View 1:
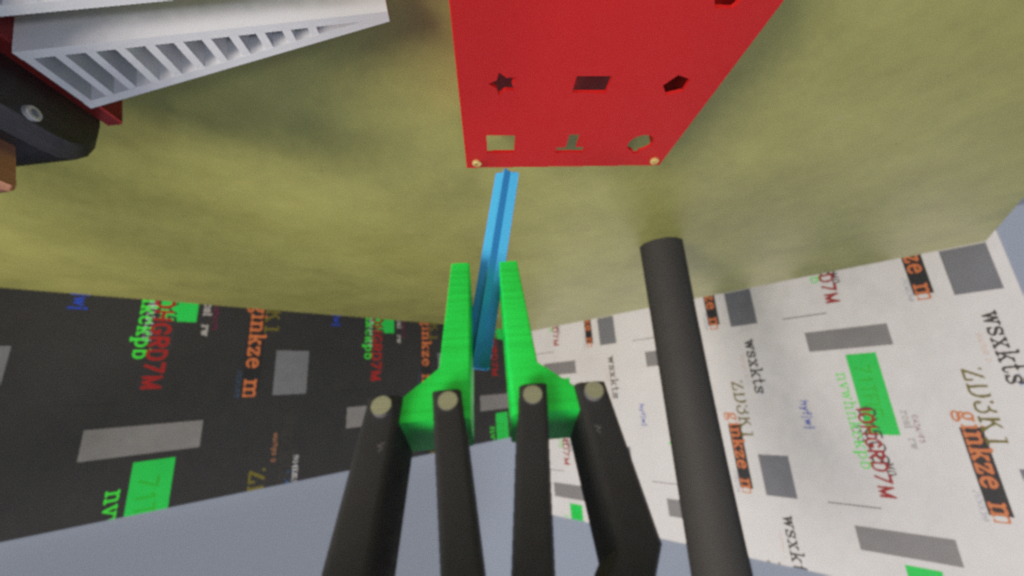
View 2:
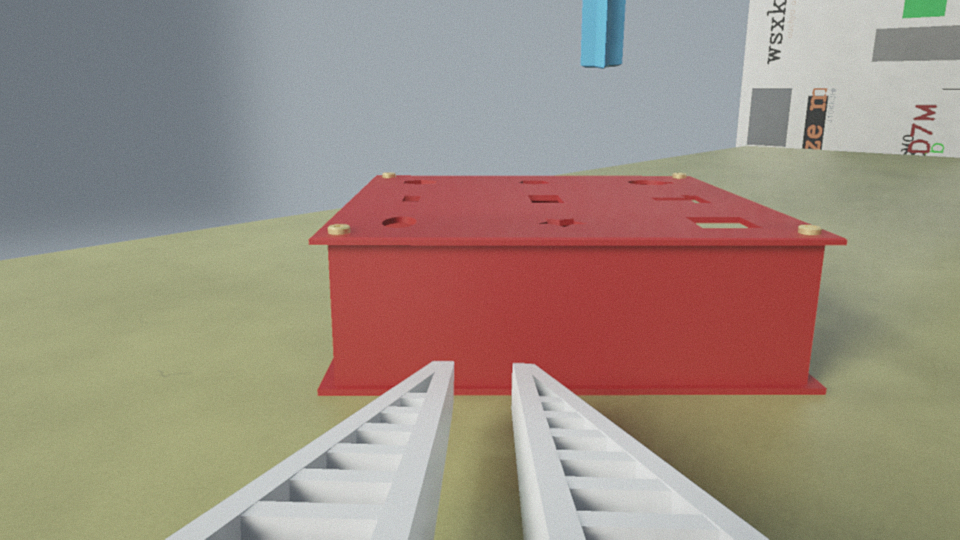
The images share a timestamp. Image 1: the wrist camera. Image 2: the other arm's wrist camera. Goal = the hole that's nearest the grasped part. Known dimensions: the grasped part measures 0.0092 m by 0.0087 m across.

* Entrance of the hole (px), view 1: [503, 84]
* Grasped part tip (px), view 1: [508, 174]
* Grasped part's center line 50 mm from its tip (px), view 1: [488, 298]
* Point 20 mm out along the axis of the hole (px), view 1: [506, 128]
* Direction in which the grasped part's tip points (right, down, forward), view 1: [0.13, -0.94, 0.31]
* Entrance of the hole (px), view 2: [561, 222]
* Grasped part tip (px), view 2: [600, 66]
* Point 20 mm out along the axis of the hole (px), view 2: [564, 135]
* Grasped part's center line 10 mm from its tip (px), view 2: [602, 18]
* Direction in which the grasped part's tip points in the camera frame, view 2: [0.03, 0.90, 0.44]
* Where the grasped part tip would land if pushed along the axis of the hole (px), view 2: [592, 222]
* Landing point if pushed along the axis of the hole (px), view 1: [503, 98]
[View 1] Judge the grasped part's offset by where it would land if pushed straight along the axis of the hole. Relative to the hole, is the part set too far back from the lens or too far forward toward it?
Too far back from the lens, 7.4 mm.
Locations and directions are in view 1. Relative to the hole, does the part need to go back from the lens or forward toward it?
Forward toward the lens, 7.4 mm.
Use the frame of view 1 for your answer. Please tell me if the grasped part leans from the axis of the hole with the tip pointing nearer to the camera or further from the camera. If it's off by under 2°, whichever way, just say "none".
Further
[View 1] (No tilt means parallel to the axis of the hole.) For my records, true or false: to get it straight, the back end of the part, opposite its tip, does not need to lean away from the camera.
False
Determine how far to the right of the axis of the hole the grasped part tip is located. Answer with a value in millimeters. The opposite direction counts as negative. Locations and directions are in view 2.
7.3
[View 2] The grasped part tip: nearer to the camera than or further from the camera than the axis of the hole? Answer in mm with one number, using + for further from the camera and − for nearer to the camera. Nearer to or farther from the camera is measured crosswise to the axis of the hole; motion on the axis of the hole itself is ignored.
1.4
